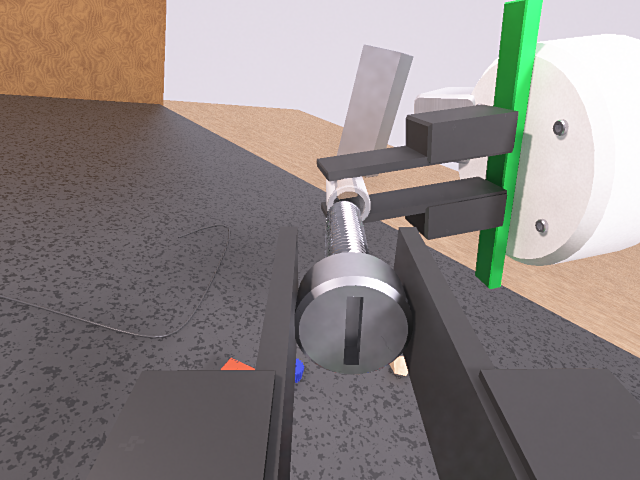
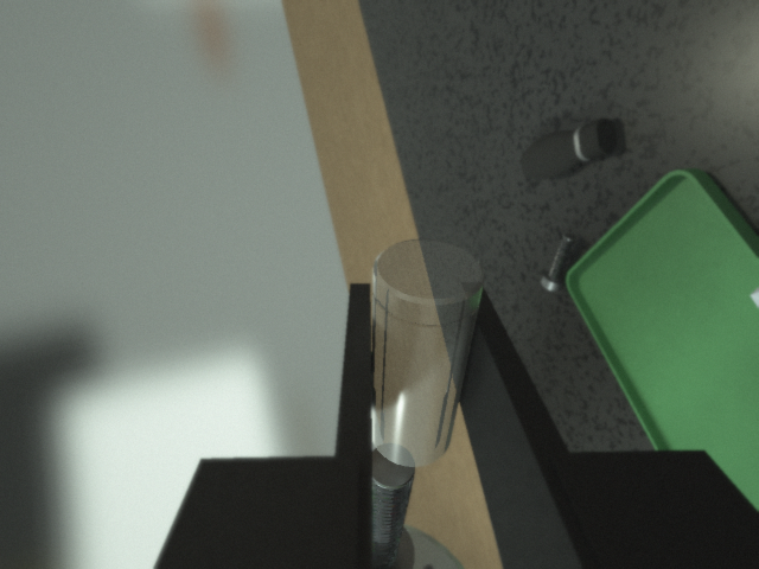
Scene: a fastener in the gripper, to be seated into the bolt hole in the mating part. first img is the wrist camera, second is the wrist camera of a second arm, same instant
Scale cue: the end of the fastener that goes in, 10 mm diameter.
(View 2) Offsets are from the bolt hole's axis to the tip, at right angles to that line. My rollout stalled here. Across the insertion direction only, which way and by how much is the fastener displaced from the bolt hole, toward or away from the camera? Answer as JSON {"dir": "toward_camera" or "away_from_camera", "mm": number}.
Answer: {"dir": "away_from_camera", "mm": 2}
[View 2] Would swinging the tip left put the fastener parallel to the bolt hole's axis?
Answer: Yes
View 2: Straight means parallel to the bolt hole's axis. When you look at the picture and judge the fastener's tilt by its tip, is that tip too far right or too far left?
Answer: The tip is too far right.
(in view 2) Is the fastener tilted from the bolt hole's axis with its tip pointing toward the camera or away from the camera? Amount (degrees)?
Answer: 1 degree toward
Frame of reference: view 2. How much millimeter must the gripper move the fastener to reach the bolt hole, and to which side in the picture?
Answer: 3 mm to the right
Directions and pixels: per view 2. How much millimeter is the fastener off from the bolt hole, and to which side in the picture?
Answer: 3 mm to the left
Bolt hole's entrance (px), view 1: (348, 207)
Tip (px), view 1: (343, 217)
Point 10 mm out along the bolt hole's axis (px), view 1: (351, 219)
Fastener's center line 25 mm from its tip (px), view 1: (346, 256)
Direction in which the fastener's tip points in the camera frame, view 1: [0.03, -0.40, 0.91]
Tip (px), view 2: (391, 464)
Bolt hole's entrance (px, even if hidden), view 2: (410, 430)
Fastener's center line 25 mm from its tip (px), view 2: (382, 521)
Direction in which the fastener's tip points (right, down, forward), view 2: [0.06, -0.78, -0.62]
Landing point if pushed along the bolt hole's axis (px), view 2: (394, 419)
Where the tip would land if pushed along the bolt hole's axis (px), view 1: (341, 199)
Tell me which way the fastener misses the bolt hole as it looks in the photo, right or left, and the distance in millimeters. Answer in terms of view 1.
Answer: Left, 2 millimeters
